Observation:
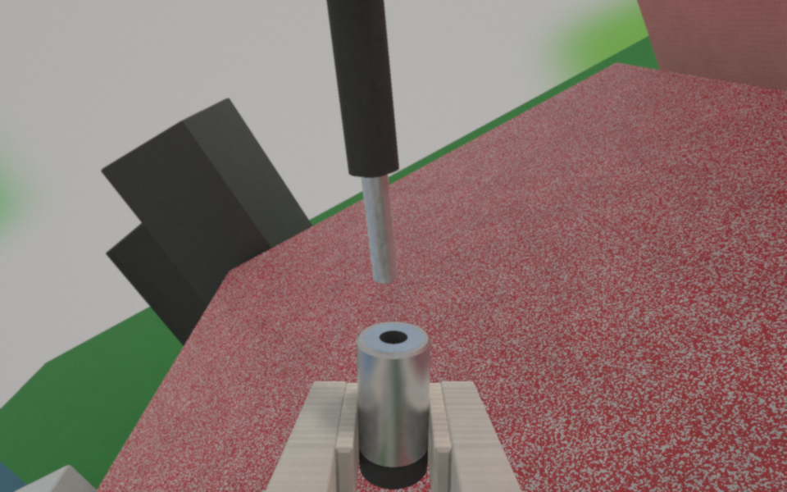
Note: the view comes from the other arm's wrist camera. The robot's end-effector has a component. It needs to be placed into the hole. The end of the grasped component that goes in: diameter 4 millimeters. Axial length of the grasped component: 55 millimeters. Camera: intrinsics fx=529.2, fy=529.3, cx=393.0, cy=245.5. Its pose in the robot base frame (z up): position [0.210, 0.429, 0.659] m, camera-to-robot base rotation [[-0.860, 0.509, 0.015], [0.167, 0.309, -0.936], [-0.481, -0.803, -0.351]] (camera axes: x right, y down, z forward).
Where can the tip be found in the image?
(386, 281)
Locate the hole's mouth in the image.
(393, 337)
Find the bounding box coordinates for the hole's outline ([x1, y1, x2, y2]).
[379, 330, 407, 344]
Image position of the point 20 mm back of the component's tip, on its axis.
(372, 156)
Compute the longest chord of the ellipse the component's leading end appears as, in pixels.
17
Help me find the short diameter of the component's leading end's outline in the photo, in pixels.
7
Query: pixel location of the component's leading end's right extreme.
(394, 280)
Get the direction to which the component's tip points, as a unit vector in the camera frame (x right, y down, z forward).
[0.09, 0.93, 0.37]
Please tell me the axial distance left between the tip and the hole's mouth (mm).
6.4
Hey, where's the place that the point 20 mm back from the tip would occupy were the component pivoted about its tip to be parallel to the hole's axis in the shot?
(385, 154)
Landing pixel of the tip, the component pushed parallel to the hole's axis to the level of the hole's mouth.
(386, 317)
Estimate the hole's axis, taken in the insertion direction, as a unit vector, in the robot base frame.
[0.49, 0.00, -0.87]
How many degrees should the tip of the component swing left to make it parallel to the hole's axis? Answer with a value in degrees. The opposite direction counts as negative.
+5
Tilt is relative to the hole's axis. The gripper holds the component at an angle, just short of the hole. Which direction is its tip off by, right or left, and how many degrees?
Right, 5 degrees
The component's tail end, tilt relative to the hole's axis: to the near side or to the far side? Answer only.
Near side
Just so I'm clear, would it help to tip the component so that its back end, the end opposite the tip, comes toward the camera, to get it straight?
No
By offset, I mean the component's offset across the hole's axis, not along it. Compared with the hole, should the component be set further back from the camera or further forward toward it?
Further forward
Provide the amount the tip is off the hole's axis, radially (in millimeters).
6.8
